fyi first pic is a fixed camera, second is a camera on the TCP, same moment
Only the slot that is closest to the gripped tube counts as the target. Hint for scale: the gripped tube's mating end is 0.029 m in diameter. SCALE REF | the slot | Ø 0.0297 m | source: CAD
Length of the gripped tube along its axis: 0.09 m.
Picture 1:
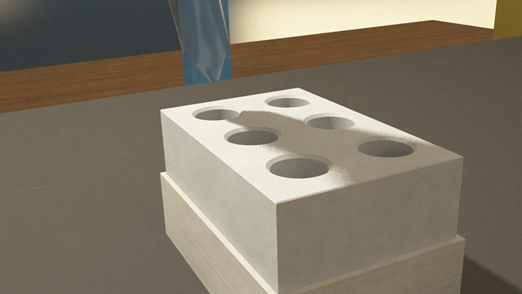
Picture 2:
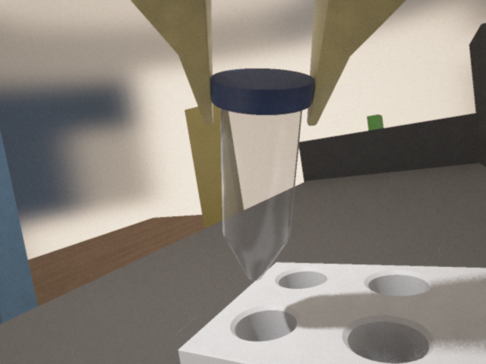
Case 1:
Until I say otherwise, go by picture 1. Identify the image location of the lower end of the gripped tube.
[213, 78]

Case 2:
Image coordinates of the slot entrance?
[217, 112]

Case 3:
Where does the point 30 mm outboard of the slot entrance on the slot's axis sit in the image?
[214, 67]

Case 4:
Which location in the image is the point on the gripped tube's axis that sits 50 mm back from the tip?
[197, 11]

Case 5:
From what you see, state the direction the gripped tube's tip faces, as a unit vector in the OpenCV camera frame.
[0.13, 0.70, 0.71]

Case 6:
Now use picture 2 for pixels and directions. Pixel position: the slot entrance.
[265, 321]

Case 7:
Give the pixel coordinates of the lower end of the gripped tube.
[254, 275]

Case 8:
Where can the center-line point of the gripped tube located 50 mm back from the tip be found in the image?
[258, 181]

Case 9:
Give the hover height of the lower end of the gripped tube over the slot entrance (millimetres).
22.9 mm

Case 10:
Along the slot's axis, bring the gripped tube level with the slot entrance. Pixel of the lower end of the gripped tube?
[262, 321]

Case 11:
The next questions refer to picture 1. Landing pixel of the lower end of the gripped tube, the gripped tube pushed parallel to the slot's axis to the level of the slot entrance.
[215, 112]

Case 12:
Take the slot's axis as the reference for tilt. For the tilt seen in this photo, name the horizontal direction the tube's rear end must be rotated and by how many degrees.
Right, 8.2°

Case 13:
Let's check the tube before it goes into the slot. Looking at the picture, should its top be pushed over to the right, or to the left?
Right

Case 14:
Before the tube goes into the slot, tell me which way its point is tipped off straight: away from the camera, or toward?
Away

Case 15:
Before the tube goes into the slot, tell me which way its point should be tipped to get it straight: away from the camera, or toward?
Toward

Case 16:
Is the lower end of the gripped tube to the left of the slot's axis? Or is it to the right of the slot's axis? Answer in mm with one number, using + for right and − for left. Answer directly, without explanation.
-1.0

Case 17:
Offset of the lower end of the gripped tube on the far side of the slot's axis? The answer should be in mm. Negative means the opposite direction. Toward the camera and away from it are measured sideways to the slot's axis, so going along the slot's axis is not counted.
0.8
